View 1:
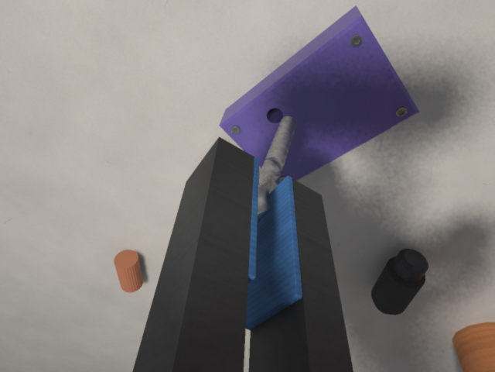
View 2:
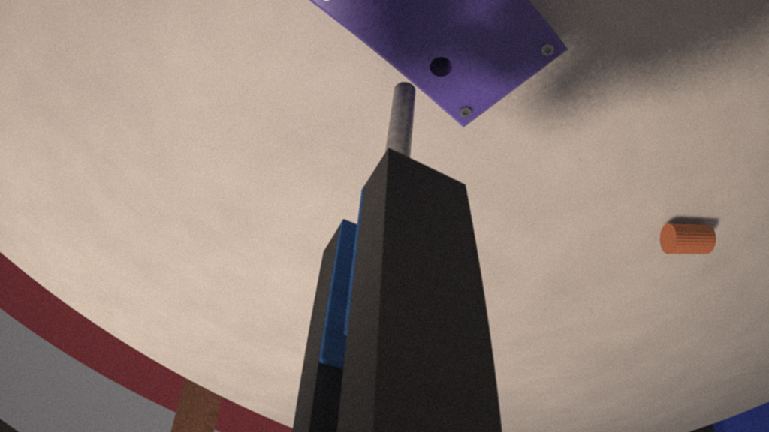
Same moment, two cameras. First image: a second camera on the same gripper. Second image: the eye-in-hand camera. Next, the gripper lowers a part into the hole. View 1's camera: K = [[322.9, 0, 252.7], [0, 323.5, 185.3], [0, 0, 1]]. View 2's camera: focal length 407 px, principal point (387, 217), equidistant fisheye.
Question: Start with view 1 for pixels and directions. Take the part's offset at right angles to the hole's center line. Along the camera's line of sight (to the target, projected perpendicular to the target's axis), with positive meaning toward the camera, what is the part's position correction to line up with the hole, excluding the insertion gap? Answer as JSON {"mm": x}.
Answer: {"mm": -10.4}
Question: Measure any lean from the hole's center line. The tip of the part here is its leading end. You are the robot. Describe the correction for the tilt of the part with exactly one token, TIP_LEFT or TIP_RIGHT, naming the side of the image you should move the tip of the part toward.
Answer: TIP_LEFT
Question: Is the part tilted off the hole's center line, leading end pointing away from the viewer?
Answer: yes
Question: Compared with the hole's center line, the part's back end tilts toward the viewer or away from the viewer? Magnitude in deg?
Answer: toward, 3°
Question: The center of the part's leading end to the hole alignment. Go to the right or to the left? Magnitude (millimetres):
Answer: left, 5.4 mm
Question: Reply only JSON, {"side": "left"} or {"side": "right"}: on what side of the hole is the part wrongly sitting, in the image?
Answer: {"side": "right"}
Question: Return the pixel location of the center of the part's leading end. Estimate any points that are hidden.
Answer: (288, 123)
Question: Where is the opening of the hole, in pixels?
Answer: (274, 115)
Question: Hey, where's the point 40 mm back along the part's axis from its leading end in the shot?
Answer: (263, 192)
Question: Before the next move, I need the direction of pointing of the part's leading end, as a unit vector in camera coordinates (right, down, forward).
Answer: [0.24, -0.58, 0.78]
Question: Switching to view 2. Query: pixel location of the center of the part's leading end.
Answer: (405, 89)
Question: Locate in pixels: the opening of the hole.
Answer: (440, 66)
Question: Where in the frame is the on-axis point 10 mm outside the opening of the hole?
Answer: (442, 81)
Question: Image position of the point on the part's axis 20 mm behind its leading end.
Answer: (399, 142)
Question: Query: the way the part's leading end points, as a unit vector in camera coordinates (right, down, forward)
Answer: [0.10, -0.81, 0.58]
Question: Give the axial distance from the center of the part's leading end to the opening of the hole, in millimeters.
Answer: 24.1 mm
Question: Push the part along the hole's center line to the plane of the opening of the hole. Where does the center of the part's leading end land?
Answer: (406, 52)
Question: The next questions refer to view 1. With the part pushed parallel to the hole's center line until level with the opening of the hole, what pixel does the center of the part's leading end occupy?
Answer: (290, 93)
